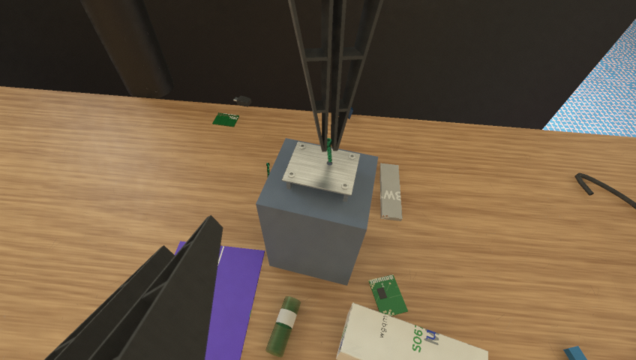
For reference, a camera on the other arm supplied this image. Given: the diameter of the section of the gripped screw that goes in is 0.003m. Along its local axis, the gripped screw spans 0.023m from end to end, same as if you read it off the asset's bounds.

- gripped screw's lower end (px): (330, 160)
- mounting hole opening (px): (329, 163)
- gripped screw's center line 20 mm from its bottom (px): (328, 143)
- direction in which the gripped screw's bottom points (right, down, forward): [0.09, 0.54, 0.84]
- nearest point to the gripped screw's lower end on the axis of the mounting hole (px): (329, 161)
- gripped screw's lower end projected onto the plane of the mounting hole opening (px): (329, 162)
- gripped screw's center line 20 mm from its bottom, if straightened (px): (332, 140)

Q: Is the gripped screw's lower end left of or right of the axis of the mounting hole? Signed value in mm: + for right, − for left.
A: 0.2

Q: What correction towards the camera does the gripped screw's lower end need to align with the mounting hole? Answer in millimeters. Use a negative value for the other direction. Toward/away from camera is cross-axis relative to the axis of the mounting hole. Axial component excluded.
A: 0.4

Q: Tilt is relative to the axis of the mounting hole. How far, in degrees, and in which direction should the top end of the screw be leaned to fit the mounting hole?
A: 7° to the right

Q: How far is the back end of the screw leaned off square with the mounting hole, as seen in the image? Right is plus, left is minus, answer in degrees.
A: -7°

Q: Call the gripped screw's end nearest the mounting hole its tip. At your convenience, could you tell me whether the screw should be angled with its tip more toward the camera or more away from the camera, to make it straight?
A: Toward

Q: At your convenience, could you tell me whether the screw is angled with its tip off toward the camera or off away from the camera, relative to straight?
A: Away
